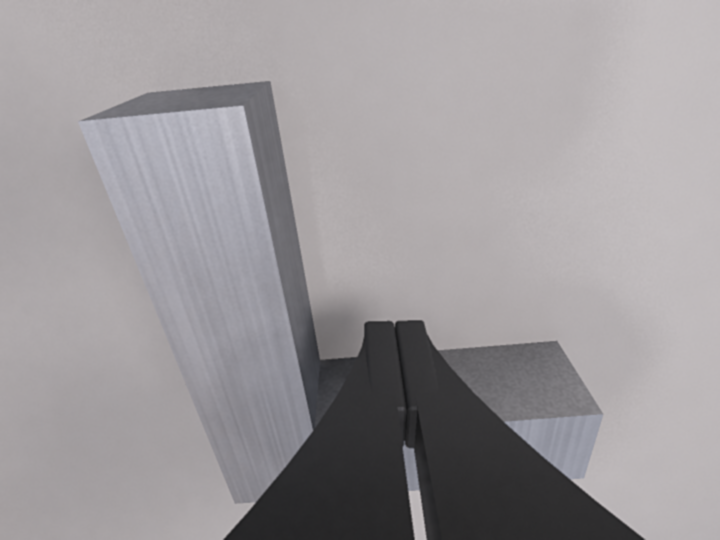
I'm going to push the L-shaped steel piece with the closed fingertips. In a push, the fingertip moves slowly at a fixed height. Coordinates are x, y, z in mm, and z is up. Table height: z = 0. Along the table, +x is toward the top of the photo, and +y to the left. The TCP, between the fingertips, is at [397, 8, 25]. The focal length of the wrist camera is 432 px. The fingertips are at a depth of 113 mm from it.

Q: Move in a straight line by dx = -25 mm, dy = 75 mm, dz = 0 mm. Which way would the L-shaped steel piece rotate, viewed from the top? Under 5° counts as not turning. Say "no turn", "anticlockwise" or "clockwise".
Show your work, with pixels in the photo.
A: The push goes from [393, 339] to [130, 410].
In the photo, it goes mostly left.
The center of mass is at [337, 364]. Projected to the push's height, it's at [336, 386].
The push's line passes above the center of mass.
Pushing left, above the center of mass, turns it counterclockwise.
Answer: anticlockwise

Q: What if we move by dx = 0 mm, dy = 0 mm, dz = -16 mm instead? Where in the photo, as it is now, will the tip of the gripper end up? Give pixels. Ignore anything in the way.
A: [388, 303]

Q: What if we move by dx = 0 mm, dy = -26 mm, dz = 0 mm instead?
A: [491, 337]
